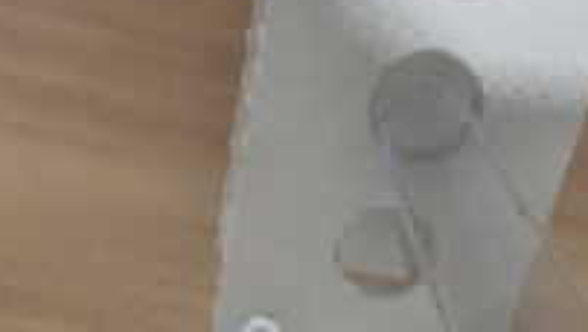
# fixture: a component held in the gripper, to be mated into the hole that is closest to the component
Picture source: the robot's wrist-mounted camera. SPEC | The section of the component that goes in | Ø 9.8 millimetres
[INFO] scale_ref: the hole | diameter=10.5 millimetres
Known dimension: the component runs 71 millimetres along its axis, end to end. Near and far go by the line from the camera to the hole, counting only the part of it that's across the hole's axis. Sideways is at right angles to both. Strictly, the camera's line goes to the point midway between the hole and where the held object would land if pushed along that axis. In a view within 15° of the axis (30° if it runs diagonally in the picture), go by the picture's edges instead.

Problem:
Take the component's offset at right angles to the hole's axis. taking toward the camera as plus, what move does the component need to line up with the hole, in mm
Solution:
+1.8 mm
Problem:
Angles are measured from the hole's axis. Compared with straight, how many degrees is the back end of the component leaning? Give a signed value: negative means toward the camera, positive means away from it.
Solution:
+3°
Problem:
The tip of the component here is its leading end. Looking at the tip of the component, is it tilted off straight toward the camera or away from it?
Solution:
Toward
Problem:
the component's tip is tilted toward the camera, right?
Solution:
yes
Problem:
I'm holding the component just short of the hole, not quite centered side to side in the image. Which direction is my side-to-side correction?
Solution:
Rightward.
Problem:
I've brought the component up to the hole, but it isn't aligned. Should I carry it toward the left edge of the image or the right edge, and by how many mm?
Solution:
The right edge, 1.1 mm
